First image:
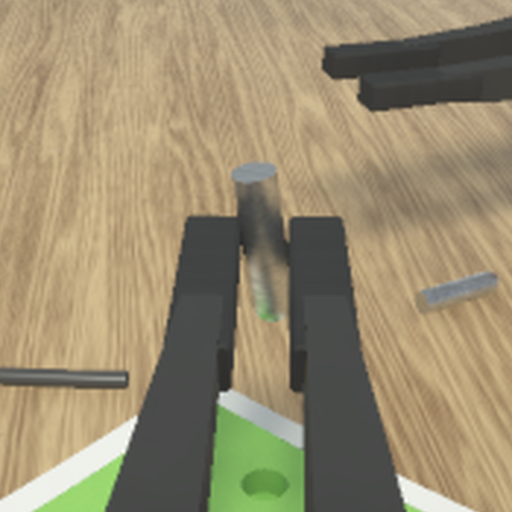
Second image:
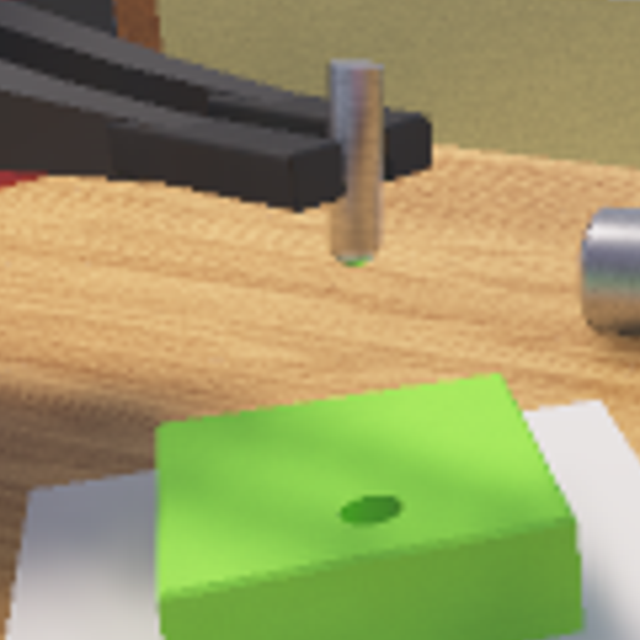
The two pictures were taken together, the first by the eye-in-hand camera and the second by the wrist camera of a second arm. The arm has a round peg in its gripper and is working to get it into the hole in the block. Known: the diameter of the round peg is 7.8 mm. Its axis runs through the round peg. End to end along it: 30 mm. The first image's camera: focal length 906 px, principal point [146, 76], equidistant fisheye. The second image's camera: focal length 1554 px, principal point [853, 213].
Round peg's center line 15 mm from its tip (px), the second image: [355, 166]
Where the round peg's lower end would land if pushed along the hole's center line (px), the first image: [268, 478]
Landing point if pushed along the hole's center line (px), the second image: [377, 514]
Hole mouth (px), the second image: [371, 510]
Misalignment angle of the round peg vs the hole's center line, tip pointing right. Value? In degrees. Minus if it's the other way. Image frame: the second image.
-6
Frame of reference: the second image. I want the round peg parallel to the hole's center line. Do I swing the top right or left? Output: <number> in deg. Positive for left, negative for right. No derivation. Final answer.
6
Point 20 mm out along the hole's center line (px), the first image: [267, 413]
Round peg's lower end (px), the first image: [274, 317]
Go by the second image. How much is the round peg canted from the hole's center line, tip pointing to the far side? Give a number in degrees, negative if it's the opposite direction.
-5
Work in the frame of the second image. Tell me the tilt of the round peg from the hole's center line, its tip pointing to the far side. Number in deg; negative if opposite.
-5
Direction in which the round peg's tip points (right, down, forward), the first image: [0.18, 0.93, 0.31]
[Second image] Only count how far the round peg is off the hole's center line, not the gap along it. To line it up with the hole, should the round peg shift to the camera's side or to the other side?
the other side
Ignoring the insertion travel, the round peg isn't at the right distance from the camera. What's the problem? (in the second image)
It's too close to the camera.
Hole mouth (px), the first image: [264, 484]
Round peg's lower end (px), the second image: [353, 265]
